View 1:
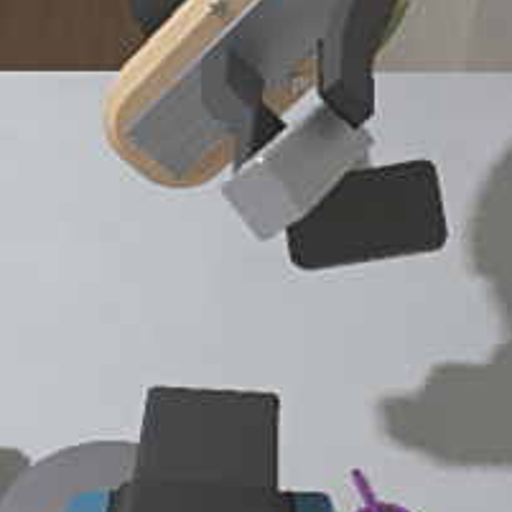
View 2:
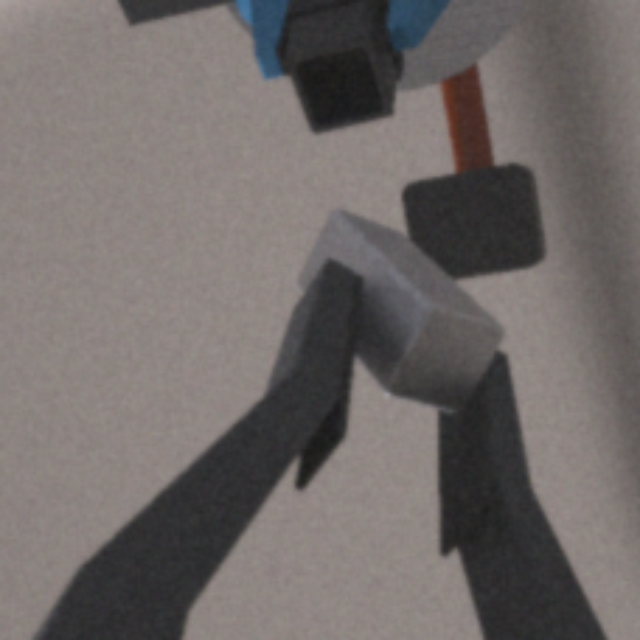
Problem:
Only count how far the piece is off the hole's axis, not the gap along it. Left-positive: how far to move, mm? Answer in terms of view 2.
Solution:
4 mm

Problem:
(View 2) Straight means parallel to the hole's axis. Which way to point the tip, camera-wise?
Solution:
Toward the camera.

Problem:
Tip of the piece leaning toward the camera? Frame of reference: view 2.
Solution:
No

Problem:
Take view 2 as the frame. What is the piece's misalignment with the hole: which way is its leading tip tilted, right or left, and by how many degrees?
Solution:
Left, 25 degrees

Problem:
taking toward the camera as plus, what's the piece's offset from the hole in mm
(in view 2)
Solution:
+2 mm

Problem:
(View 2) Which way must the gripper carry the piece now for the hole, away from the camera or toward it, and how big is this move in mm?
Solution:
Away from the camera, 2 mm.

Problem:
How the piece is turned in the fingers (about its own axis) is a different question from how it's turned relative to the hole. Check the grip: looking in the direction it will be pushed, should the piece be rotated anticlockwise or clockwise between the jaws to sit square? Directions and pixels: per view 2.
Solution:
It should be rotated clockwise between the jaws.

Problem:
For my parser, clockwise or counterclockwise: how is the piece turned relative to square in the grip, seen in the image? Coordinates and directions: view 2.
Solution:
counterclockwise
